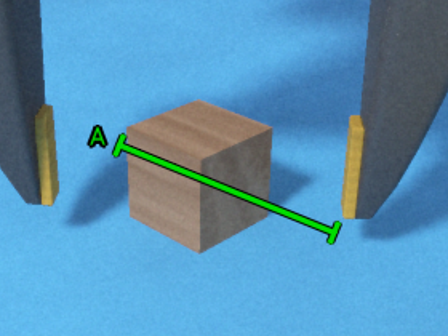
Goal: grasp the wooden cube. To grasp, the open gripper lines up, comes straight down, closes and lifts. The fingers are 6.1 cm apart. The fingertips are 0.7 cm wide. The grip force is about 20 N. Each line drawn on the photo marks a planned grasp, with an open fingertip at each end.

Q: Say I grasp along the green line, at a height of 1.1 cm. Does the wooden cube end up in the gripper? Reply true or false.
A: true
